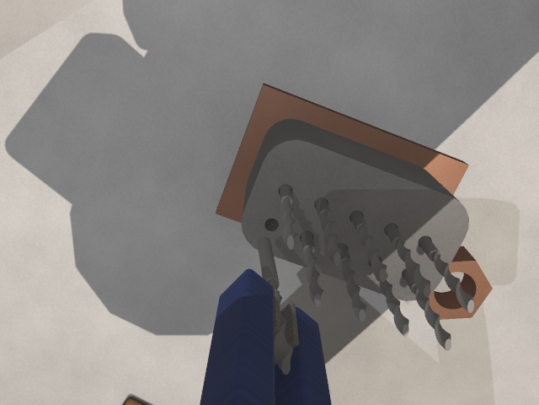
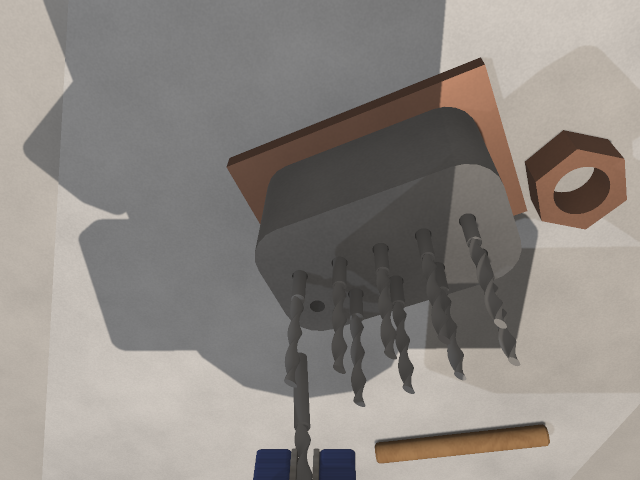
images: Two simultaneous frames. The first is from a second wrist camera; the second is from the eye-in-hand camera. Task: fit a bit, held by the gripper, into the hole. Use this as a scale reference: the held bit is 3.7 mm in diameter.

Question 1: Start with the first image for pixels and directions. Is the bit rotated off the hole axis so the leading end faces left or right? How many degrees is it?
left, 5 degrees

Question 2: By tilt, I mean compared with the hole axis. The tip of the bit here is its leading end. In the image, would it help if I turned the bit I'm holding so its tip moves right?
Yes

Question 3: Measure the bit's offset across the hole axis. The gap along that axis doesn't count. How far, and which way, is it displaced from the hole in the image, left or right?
2.3 mm left

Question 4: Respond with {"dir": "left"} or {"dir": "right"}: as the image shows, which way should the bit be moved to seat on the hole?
{"dir": "right"}

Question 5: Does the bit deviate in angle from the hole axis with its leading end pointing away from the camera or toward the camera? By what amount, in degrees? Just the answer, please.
toward, 1 degree

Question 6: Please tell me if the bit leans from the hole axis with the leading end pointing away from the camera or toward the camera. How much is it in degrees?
toward, 1 degree

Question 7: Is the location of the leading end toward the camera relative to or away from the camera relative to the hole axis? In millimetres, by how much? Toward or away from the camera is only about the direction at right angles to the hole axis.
toward, 3.3 mm
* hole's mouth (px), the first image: (271,224)
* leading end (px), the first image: (263,242)
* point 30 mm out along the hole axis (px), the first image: (272,267)
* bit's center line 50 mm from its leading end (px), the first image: (284,358)
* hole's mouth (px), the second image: (317,306)
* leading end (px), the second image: (299,356)
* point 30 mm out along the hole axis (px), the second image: (313,385)
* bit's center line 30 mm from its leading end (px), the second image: (303,452)
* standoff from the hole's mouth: 20.9 mm
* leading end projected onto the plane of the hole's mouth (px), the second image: (303,304)
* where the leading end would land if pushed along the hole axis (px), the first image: (264,215)

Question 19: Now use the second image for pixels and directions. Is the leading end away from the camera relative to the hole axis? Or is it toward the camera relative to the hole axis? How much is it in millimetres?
toward, 0.5 mm
